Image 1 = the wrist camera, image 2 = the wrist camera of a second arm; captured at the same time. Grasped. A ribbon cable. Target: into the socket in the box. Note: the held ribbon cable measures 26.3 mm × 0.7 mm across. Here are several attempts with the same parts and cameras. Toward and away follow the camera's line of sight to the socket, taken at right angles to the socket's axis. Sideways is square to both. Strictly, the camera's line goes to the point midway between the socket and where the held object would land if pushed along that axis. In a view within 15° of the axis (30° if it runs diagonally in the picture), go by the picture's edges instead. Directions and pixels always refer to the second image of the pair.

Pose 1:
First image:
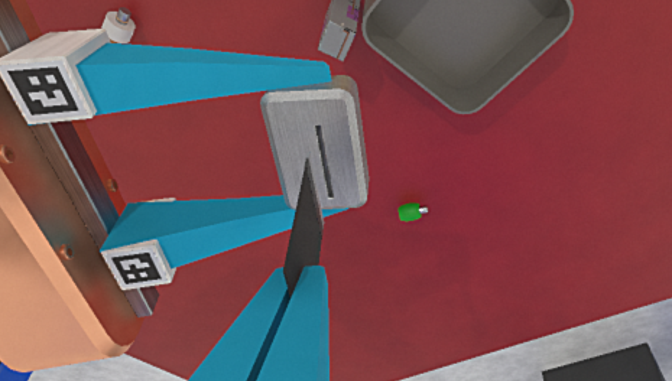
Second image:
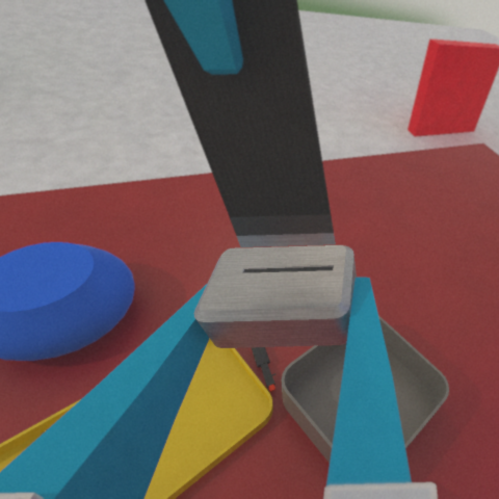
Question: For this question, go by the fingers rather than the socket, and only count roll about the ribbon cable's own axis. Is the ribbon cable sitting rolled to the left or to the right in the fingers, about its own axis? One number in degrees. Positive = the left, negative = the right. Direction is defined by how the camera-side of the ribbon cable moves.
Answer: 0
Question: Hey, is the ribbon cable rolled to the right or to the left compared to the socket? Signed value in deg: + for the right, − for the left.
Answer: 0
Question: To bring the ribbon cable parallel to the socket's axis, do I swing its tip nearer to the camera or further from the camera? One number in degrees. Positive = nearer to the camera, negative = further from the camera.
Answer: -4

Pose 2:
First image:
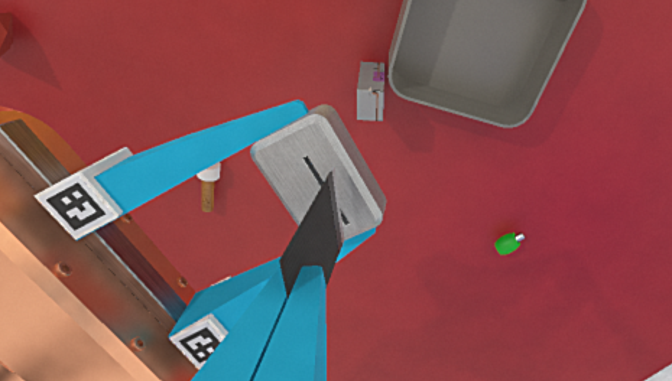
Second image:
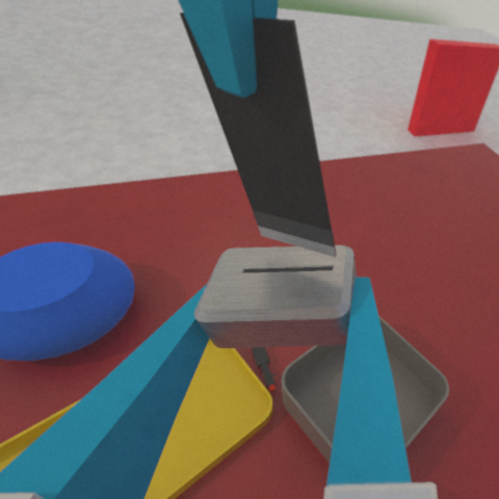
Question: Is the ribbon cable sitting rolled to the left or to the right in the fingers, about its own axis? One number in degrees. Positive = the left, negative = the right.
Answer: 0
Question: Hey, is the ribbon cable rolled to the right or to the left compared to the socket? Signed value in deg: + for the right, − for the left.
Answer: -24
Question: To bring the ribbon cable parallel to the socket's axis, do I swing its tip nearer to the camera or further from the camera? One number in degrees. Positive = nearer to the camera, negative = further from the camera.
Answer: 0

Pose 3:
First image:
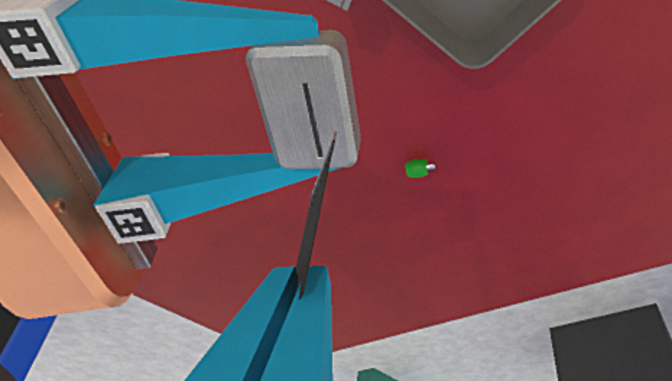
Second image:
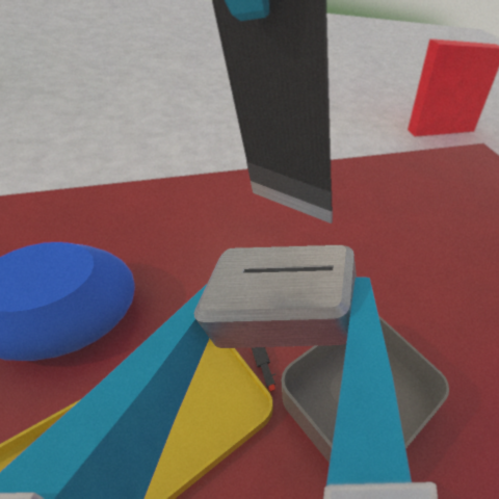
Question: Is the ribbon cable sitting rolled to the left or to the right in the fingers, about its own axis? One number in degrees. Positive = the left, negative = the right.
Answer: 26
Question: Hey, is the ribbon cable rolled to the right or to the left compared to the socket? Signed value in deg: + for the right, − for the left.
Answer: -26
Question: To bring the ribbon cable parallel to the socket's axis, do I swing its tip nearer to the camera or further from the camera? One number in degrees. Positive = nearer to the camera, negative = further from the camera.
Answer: 2

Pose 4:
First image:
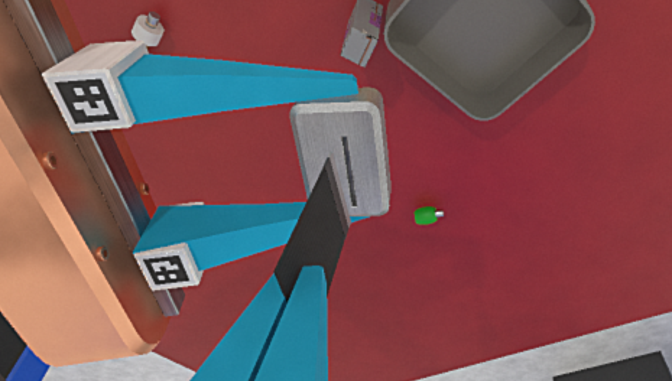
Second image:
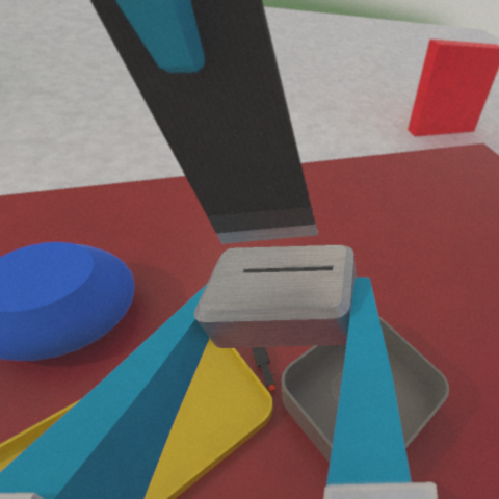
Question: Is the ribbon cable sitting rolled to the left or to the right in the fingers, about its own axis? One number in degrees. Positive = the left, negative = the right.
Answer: -5
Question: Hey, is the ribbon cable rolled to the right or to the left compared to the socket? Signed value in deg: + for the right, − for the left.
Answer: 5
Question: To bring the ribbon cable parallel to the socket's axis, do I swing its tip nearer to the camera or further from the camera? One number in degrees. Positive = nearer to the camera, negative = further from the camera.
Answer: 3

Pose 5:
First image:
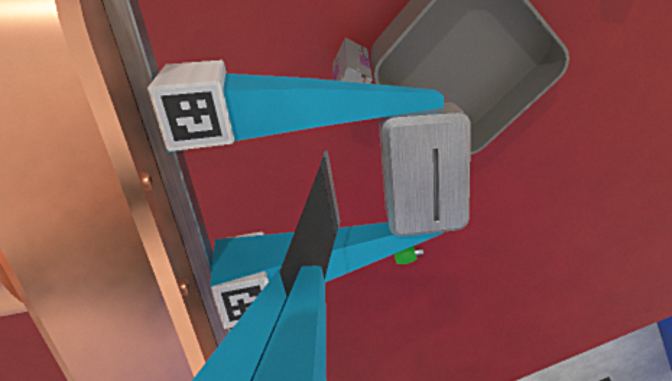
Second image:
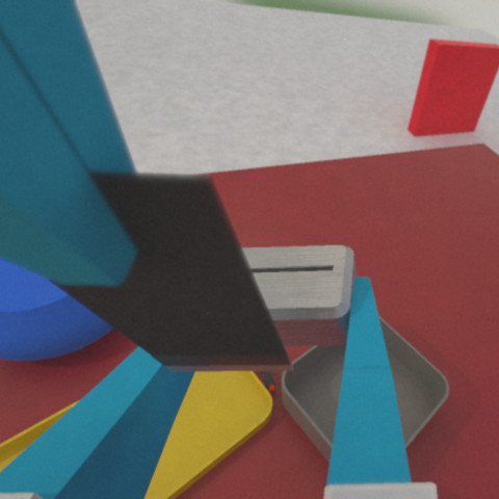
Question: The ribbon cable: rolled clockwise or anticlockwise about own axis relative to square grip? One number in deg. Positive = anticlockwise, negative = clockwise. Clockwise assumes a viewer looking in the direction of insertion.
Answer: 0
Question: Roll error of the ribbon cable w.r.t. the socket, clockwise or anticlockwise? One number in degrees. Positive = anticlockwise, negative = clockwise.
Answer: 1
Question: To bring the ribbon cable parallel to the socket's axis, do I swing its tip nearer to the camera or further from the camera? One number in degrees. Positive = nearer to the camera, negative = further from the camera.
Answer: 11

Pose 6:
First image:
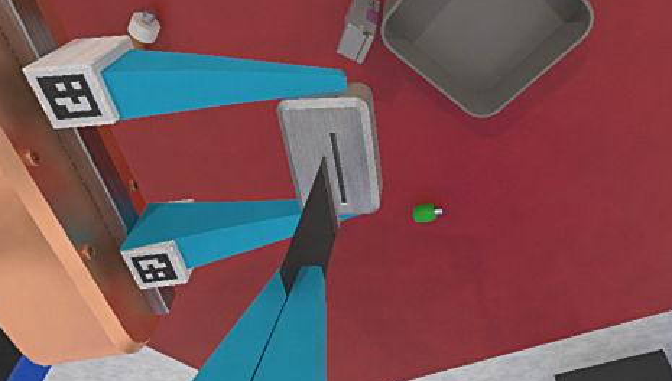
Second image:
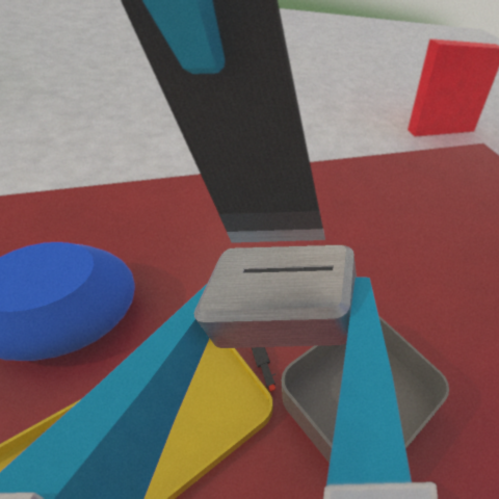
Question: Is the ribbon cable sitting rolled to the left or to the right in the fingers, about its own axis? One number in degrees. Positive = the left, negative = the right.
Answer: 0
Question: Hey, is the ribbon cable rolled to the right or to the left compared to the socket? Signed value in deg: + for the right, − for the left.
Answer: 0
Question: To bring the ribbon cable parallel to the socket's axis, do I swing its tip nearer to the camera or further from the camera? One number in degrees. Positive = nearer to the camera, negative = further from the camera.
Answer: 0
